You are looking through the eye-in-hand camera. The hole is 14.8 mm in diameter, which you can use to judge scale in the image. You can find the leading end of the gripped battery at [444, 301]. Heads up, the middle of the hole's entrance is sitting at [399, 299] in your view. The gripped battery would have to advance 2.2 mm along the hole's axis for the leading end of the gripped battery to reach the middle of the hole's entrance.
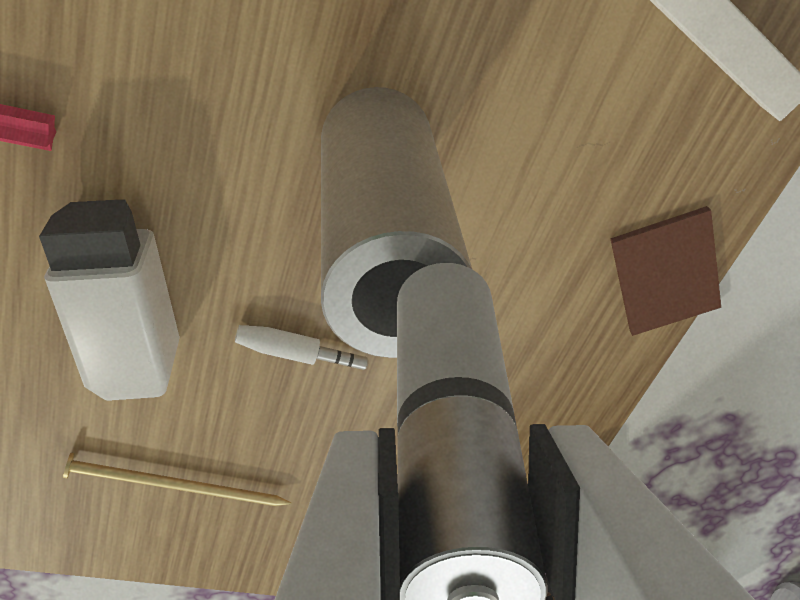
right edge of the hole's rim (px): [446, 291]
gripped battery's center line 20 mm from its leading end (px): [452, 389]
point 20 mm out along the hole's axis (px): [412, 389]
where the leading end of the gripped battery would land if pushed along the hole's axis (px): [442, 293]
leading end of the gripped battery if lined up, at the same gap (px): [400, 308]
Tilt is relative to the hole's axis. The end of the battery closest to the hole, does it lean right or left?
It leans right.
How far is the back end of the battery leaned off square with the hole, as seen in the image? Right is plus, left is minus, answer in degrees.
-4.3°
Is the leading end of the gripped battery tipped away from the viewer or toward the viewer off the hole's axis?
away
